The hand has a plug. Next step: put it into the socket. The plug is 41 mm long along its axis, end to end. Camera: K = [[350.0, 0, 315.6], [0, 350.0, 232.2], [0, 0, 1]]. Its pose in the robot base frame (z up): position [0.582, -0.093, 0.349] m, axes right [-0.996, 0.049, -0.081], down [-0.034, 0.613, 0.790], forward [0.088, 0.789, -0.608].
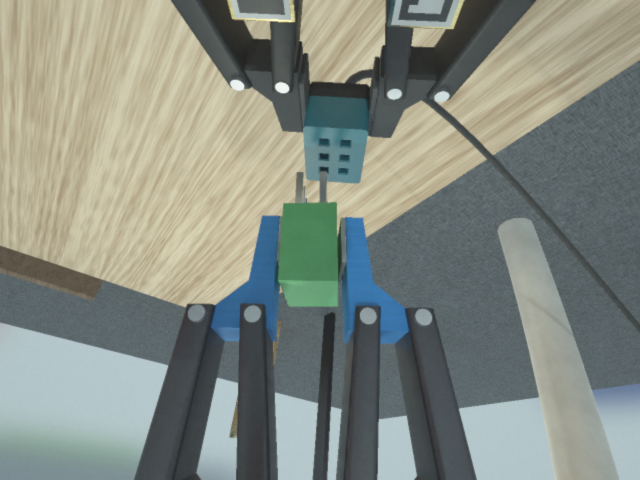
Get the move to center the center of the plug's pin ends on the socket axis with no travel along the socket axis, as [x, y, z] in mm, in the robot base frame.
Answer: [-6.6, 0.9, 0.0]

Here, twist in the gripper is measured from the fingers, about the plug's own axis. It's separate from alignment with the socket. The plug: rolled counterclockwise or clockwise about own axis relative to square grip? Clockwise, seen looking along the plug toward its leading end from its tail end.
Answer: Counterclockwise

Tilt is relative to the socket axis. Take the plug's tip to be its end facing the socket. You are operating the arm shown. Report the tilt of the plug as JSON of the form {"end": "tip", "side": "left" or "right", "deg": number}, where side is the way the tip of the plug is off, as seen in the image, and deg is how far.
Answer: {"end": "tip", "side": "left", "deg": 5}

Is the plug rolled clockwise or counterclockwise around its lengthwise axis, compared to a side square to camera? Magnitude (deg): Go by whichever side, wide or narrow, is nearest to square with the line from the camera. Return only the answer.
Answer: 4° counterclockwise

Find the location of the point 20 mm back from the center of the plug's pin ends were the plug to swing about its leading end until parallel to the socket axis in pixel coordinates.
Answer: (307, 235)

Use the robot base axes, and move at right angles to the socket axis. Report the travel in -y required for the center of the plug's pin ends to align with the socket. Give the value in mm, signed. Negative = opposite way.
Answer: -0.9

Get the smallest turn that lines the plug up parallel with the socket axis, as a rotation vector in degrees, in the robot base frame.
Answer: [0, 5, -1]

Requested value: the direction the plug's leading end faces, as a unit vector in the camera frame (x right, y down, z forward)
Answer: [0.01, -0.88, 0.48]

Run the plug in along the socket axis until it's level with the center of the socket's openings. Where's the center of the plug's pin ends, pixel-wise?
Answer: (317, 155)

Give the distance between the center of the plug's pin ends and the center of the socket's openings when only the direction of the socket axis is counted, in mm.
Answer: 15.4

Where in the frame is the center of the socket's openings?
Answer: (334, 157)

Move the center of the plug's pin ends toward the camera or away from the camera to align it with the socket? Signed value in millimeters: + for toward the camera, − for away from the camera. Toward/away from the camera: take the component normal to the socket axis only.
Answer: -0.2

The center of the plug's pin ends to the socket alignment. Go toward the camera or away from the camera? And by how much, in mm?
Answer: 0.2 mm away

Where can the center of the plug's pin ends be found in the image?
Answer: (313, 187)

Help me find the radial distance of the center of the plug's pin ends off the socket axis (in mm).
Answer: 6.7
